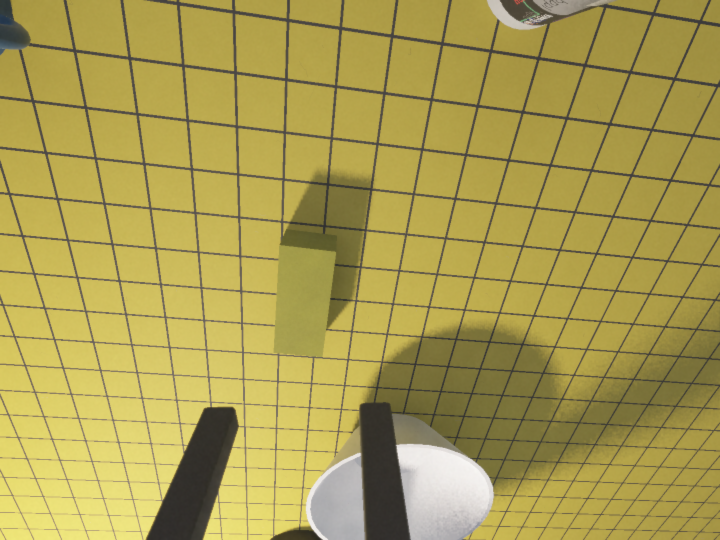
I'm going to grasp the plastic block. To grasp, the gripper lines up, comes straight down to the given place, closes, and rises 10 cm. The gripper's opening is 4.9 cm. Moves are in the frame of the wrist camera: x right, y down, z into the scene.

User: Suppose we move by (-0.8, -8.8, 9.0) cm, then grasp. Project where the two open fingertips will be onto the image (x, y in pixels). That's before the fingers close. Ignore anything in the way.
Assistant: (272, 225) and (347, 224)

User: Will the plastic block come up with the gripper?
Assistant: No.
